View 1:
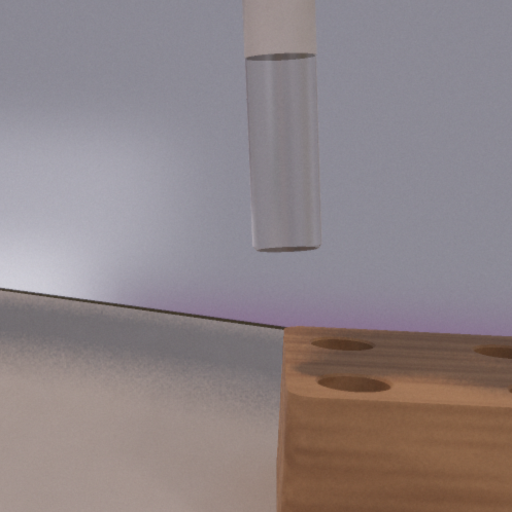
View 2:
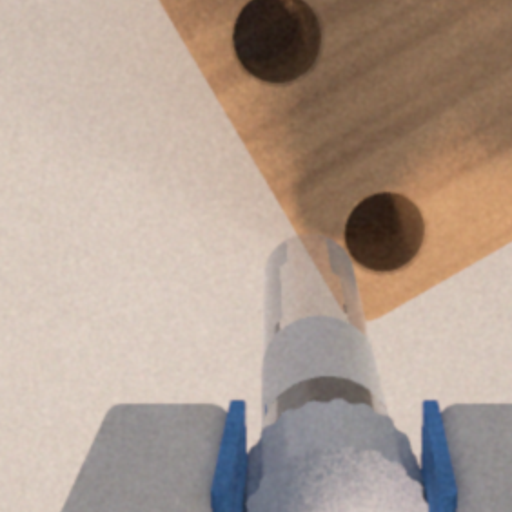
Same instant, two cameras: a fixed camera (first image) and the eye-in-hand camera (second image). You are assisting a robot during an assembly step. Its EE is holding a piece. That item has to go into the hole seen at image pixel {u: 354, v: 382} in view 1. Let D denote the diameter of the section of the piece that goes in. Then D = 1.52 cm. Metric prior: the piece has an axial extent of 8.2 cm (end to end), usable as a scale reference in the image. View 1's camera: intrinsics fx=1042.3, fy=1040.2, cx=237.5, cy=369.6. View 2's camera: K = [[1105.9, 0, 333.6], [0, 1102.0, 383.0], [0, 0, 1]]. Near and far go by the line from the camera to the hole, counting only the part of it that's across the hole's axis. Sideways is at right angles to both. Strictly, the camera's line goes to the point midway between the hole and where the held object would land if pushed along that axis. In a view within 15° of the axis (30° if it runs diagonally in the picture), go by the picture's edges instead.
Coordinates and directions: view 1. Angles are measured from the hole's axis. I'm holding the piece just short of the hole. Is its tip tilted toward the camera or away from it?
Toward the camera.

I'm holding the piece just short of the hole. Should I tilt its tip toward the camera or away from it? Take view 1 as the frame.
Away from the camera.

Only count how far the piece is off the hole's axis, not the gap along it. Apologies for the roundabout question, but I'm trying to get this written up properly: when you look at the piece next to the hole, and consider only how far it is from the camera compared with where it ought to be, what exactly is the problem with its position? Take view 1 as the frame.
It's too far from the camera

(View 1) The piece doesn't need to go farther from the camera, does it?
No, it doesn't.

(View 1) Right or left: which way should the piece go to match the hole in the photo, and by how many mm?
Right, 16.3 mm

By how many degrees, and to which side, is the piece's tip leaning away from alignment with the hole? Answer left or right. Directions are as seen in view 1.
5 degrees, right

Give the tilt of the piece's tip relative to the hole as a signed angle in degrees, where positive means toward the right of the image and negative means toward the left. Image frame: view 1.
+5°

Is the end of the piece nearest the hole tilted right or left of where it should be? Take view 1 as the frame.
right
